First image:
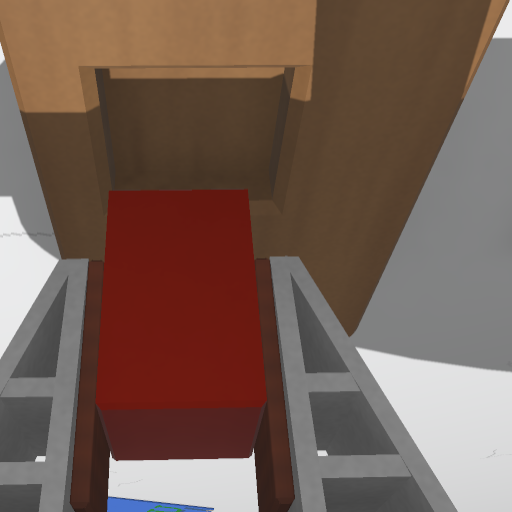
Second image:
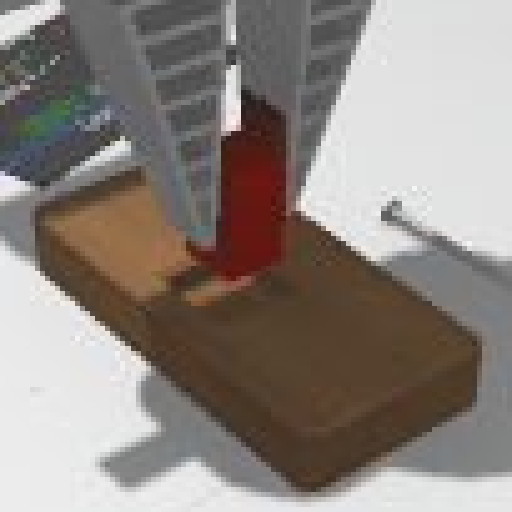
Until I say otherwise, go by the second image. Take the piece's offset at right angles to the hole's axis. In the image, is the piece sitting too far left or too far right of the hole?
Right

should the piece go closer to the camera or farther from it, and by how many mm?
farther from the camera, 4 mm

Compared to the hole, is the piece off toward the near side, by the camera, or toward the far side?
Toward the near side, 4 mm.

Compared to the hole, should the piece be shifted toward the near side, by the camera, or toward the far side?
Toward the far side, 4 mm.
